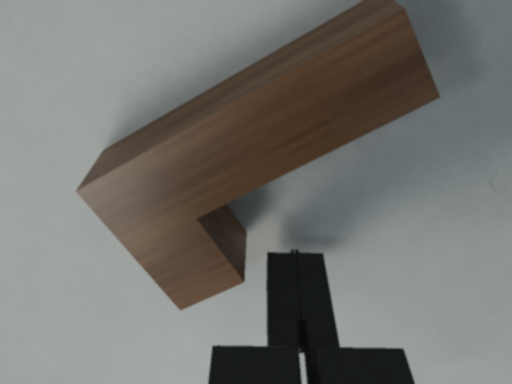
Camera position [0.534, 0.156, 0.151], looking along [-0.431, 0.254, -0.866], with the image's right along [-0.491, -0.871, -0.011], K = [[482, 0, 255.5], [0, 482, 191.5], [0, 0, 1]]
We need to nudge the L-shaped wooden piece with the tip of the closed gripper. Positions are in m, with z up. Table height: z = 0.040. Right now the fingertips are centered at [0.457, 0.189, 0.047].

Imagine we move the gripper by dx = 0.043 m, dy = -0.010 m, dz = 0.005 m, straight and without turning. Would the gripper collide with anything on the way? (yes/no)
yes
